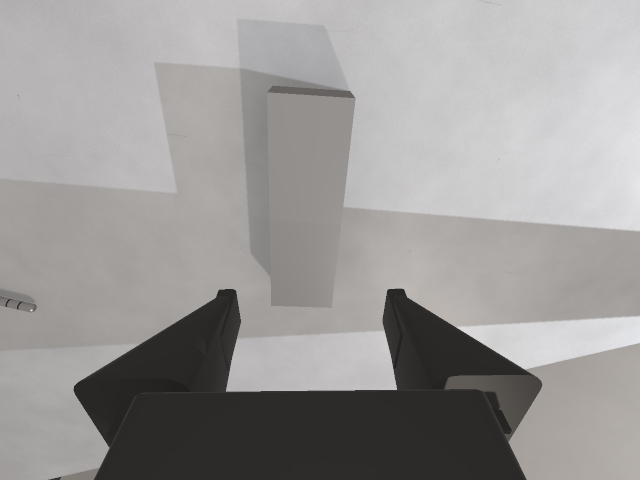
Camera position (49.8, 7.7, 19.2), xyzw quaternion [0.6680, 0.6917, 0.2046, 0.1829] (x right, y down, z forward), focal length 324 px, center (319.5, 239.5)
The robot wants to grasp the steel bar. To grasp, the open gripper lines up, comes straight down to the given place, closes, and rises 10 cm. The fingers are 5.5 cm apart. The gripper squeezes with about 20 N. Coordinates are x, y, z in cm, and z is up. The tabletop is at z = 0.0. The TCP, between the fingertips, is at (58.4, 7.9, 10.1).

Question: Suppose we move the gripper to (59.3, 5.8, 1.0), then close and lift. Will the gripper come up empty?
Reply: Yes.
